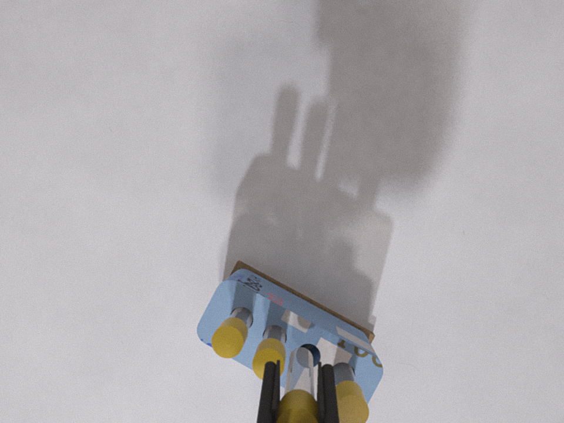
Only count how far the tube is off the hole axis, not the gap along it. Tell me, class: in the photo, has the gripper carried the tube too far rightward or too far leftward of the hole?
It has carried it too far leftward.

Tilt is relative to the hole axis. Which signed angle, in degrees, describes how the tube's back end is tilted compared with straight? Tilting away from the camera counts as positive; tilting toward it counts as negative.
-2°

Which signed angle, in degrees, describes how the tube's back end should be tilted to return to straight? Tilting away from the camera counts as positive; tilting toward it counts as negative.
+2°

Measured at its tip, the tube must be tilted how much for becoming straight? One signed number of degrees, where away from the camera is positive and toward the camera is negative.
-2°

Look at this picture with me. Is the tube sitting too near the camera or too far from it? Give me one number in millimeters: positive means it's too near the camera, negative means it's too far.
+2.1 mm
